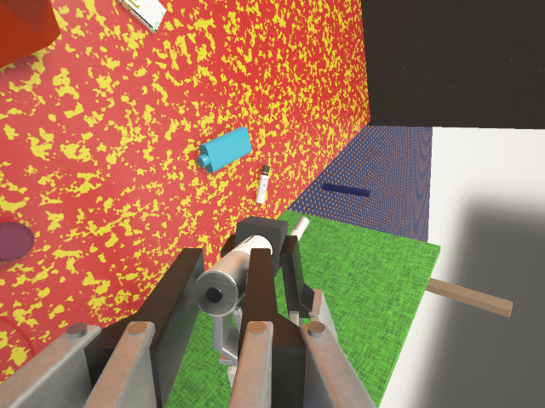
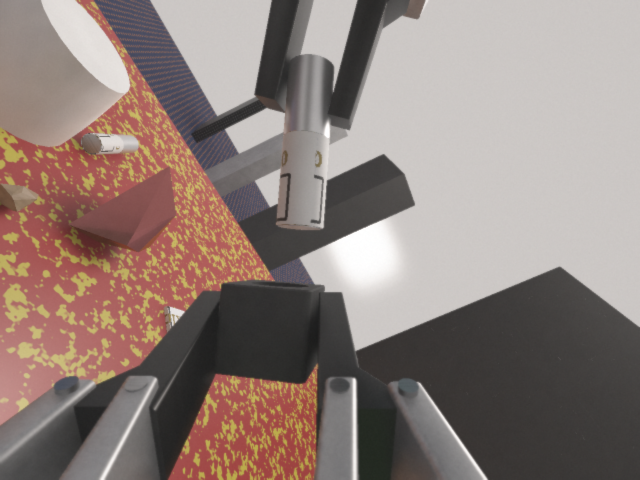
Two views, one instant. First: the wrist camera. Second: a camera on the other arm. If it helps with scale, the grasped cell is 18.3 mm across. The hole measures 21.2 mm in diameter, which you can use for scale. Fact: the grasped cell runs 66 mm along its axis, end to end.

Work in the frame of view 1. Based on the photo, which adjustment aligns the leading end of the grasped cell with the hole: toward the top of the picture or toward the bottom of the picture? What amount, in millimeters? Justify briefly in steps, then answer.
Tip at (256, 250), hole at (257, 250)
Gap along the axis ≈ 22.0 mm
Pushed straight in, it lands at (265, 242)
Its miss has a component of 8.6 px toward the top of the picture
Scale that way ≈ 1.48 px/mm
Offset = 8.6 / 1.48 = 5.8 mm
Final answer: down, 5.8 mm
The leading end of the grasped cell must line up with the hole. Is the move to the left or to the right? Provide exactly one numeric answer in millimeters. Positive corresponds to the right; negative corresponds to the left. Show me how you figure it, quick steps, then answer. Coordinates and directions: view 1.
Tip at (256, 250), hole at (257, 250)
Gap along the axis ≈ 22.0 mm
Pushed straight in, it lands at (265, 242)
Its miss has a component of 7.4 px to the right
Scale that way ≈ 1.48 px/mm
Offset = 7.4 / 1.48 = 5.0 mm
Final answer: -5.0
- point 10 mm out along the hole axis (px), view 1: (253, 254)
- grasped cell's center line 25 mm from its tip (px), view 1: (244, 263)
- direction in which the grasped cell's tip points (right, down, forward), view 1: [0.17, -0.10, 0.98]
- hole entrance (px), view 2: (280, 284)
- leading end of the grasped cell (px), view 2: (299, 227)
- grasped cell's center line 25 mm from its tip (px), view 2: (304, 164)
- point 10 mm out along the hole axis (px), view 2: (282, 257)
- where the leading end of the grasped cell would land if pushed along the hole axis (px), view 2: (295, 284)
